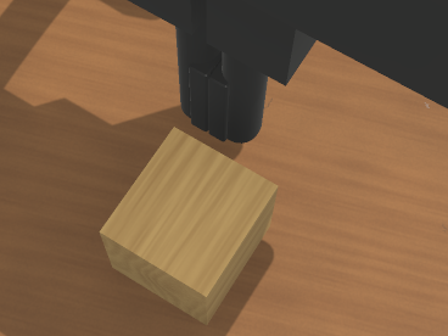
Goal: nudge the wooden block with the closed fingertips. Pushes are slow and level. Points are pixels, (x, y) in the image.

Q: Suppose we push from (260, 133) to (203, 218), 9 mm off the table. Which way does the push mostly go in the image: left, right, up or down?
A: down

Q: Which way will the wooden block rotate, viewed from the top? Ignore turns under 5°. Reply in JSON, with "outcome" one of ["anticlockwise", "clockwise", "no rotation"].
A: {"outcome": "no rotation"}
